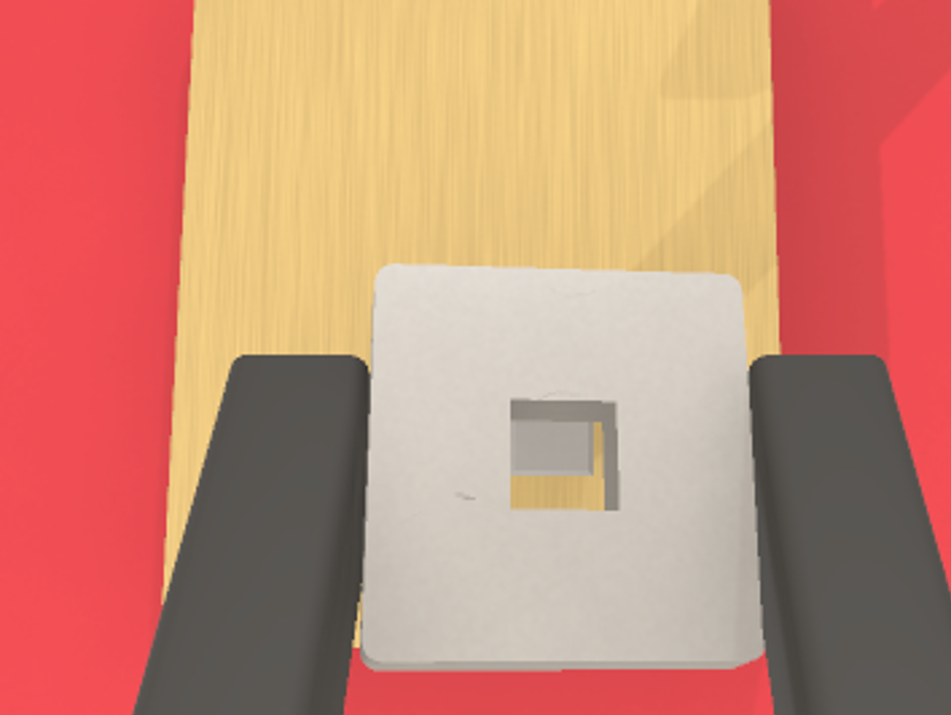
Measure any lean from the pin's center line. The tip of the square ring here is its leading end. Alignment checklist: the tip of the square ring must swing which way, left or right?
right

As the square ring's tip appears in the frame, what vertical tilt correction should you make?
Tip tilted up

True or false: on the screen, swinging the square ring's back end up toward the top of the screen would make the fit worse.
True

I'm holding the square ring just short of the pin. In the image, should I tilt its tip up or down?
Up

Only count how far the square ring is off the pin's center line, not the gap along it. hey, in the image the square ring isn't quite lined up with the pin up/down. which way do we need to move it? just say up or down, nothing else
up

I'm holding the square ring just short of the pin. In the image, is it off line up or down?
down

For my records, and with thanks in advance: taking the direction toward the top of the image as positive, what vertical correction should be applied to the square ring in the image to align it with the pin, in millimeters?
+3 mm
